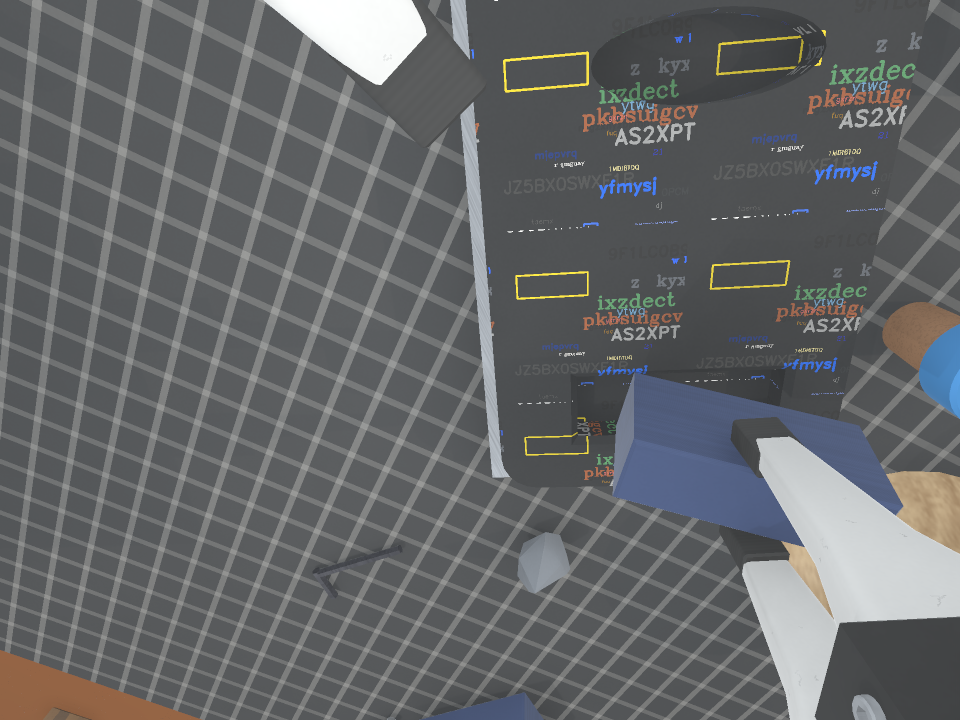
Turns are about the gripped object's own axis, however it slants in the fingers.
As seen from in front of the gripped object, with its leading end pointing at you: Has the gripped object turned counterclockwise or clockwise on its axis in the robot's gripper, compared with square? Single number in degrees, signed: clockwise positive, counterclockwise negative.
-14
